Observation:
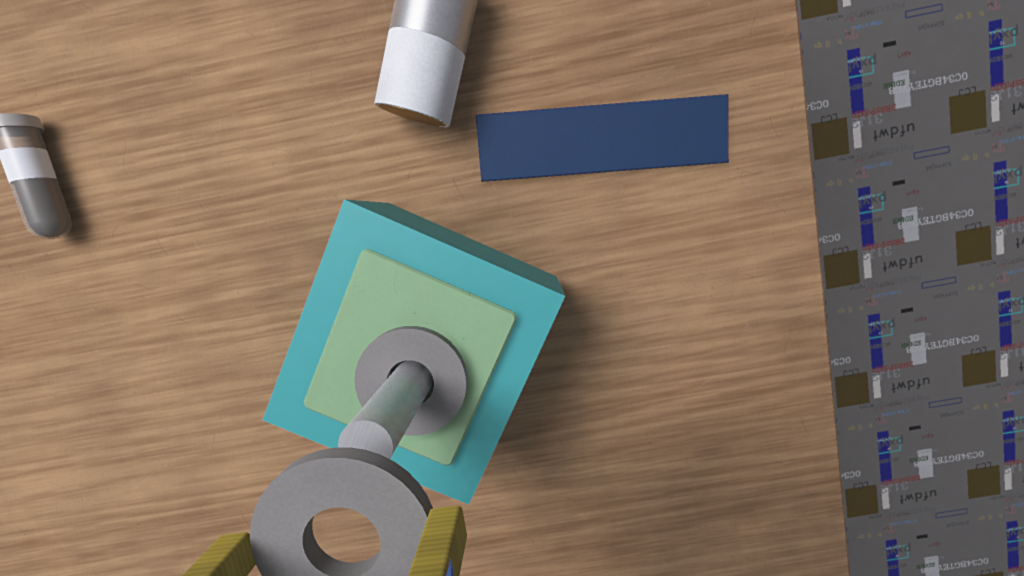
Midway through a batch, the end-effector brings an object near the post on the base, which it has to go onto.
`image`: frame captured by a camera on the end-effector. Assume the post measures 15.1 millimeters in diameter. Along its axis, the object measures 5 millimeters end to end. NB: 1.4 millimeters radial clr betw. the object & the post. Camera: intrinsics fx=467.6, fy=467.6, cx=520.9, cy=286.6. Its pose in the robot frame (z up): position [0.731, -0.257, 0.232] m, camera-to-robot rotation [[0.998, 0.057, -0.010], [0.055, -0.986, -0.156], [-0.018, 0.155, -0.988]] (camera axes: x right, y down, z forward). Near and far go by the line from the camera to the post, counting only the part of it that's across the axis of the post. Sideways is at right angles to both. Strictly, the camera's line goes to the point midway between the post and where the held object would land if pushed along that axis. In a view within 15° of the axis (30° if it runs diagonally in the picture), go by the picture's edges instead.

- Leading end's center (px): (349,528)
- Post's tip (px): (365,446)
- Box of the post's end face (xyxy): [338, 420, 392, 471]
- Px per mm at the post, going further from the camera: 3.4
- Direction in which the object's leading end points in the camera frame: [0.02, -0.16, 0.99]
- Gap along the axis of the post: 18.3 mm
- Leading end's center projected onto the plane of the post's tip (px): (374,484)
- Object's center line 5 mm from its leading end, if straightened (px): (341,543)
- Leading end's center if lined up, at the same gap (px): (338,484)
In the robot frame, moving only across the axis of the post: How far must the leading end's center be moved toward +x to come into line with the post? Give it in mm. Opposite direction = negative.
-2.6
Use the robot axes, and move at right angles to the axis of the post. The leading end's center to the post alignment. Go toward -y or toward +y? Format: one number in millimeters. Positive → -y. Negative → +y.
-11.3
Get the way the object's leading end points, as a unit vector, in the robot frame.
[0.00, 0.00, -1.00]
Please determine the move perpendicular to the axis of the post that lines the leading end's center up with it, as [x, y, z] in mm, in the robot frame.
[-2.6, 11.3, 0.0]
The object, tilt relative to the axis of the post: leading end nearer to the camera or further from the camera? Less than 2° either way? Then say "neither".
neither
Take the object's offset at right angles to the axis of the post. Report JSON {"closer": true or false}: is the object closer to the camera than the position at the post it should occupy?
{"closer": false}
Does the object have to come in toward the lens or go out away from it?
in
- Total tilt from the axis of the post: 0°
